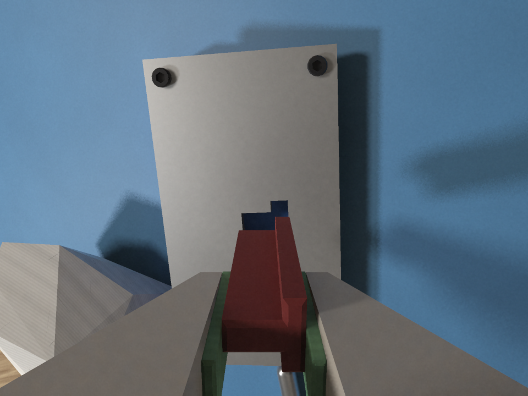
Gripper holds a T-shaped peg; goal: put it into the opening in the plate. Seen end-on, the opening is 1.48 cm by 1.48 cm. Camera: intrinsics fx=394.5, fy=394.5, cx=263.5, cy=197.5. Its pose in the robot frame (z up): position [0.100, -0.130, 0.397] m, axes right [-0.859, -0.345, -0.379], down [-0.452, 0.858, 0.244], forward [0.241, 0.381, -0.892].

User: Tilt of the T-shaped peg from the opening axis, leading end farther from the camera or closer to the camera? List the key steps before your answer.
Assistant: Leading end at [263, 239]
30 mm back along its center line: [263, 294]
If it were straight, that would be at [244, 294]
The difference has a component of 6.0 px closer to the camera
At about 4.75 px/mm, that's 6.0 / 4.75 = 1.3 mm
Its rear end leans asin(1.3 / 30) = 2° that way, so its leading end points farther from the camera
So: Farther

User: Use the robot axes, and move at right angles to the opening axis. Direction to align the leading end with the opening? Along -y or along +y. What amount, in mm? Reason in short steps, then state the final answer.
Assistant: Move right ≈ -1.2 mm, along [-0.97, -0.04, -0.25]
Move farther from the camera ≈ 2.8 mm, along [-0.07, 0.99, 0.10]
y: -1.2 × -0.04 + 2.8 × 0.99 = 2.8 mm
So: +y, 2.8 mm

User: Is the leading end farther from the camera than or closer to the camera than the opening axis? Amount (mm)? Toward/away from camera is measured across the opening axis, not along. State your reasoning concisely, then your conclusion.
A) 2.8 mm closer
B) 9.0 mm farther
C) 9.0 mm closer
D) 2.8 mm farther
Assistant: Leading end at [263, 239], opening at [265, 223]
Gap along the axis ≈ 20.3 mm
Pushed straight in, it lands at [271, 217]
Its miss has a component of 8.5 px closer to the camera
Scale that way ≈ 3.03 px/mm
Offset = 8.5 / 3.03 = 2.8 mm
So: A

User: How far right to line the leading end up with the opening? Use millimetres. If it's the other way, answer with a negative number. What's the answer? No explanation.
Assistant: -1.2

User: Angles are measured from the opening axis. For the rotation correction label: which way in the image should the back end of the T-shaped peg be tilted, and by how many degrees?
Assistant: Left, 6°

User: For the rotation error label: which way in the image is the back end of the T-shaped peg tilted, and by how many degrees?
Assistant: Right, 6°

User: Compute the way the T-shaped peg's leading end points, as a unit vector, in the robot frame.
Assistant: [0.34, 0.16, -0.93]

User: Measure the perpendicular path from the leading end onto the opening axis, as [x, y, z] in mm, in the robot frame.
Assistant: [0.9, 2.8, 0.6]

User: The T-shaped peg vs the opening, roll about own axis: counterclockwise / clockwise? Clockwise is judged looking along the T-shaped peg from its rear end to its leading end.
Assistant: Clockwise

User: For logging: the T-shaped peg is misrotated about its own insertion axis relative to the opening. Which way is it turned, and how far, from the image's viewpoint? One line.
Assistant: clockwise 4 degrees
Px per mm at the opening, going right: 3.2
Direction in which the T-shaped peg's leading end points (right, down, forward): [0.00, -0.24, 0.97]
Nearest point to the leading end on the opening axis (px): [256, 247]
